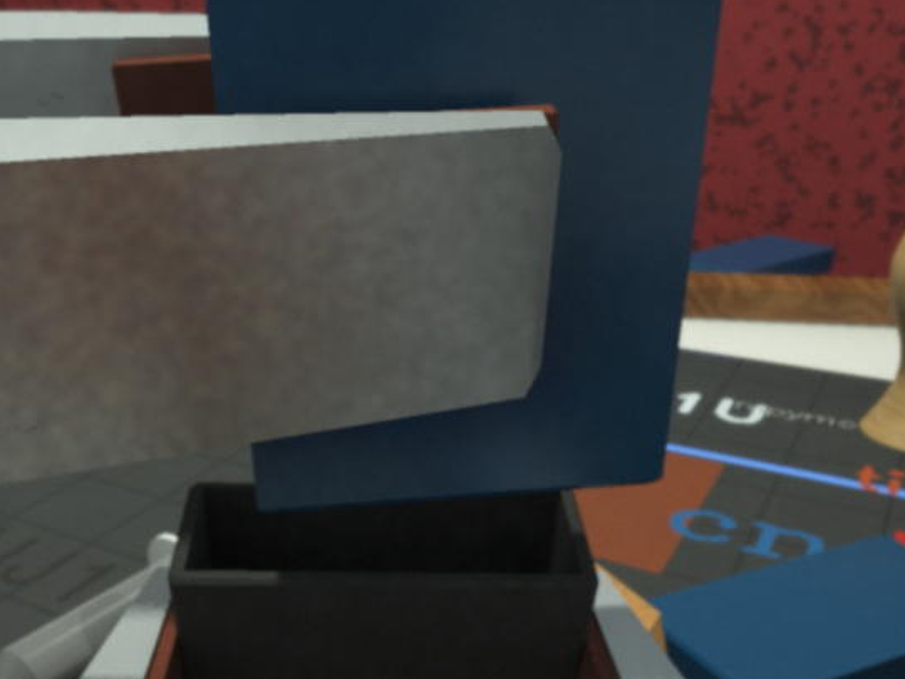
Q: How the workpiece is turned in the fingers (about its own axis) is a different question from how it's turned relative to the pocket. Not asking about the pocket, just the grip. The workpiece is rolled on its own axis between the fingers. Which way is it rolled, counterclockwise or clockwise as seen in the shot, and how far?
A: Counterclockwise, 5.0°

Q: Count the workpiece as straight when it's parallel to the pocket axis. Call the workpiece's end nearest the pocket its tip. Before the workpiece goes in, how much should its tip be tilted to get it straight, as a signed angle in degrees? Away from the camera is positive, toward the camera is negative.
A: +9.7°

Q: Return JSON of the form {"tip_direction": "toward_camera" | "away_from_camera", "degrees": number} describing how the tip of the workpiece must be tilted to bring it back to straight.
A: {"tip_direction": "away_from_camera", "degrees": 9.7}

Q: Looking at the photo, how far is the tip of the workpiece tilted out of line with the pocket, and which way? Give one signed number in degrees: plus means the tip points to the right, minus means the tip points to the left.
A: 3.6°

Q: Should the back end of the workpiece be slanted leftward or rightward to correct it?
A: It should be slanted rightward.

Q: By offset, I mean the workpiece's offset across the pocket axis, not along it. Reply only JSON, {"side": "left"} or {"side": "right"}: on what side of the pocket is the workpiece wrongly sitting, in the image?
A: {"side": "right"}

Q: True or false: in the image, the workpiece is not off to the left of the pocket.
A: True

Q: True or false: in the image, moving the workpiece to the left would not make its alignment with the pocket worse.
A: True

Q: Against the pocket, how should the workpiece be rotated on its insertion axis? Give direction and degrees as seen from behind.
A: Clockwise 5.5°

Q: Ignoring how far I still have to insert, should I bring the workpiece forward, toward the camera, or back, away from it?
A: I should bring it back.

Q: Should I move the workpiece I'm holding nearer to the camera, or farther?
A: I should move it farther.

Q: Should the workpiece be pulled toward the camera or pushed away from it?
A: pushed
